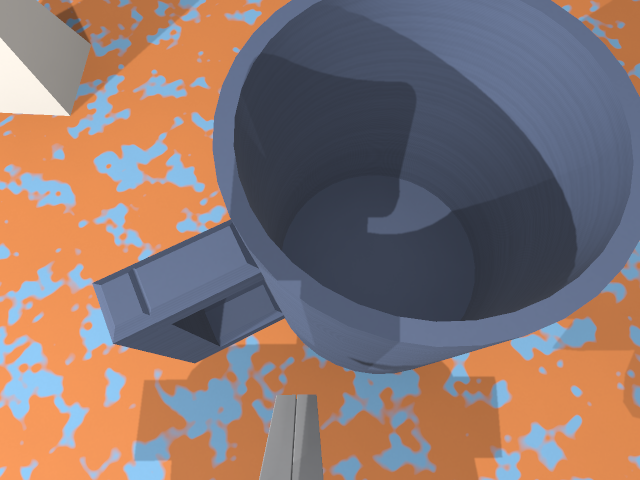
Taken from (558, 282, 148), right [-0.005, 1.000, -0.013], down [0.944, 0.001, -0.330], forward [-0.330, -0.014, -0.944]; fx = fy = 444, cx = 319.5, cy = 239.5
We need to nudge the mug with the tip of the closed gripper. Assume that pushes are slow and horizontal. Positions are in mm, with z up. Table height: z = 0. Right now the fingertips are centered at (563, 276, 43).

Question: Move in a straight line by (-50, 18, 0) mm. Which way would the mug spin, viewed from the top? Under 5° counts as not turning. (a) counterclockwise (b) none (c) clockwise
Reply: b

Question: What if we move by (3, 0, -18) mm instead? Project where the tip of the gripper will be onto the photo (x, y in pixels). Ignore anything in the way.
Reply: (301, 427)

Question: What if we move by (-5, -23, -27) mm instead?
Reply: (222, 392)
